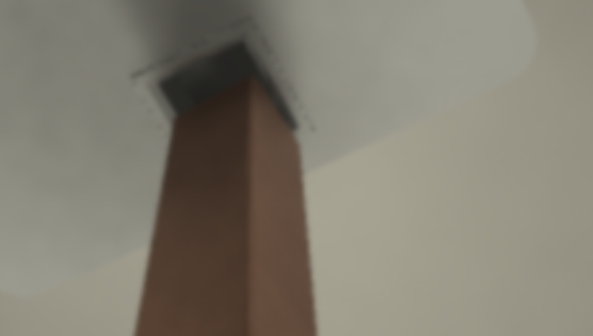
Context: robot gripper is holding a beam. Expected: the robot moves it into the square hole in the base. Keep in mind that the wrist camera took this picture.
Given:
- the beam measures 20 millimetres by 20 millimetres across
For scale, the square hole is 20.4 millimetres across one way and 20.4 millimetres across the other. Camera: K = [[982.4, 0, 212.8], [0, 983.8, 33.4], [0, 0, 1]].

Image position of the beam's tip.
(236, 134)
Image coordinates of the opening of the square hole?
(222, 105)
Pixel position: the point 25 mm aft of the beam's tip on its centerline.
(234, 195)
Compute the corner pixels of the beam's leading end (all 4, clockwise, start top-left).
(170, 119), (253, 73), (303, 149), (221, 193)
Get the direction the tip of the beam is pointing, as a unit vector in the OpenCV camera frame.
[0.04, -0.35, 0.94]
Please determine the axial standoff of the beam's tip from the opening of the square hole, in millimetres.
2.0
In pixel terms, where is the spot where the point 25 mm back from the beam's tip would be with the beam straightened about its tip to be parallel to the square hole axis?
(234, 195)
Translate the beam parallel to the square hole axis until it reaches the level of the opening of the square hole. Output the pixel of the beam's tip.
(236, 130)
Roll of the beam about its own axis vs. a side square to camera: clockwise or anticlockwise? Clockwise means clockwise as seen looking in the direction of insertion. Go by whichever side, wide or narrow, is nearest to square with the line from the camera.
Anticlockwise
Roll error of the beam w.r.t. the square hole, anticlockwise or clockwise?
Anticlockwise
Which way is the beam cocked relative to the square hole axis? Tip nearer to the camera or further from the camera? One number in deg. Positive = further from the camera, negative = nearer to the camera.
0.0
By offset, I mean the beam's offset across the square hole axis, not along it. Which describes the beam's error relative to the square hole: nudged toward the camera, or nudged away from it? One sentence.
It's nudged away from the camera.
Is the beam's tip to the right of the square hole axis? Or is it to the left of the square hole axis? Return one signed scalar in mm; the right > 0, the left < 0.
3.3
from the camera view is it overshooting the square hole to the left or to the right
to the right
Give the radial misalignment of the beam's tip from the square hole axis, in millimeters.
6.4
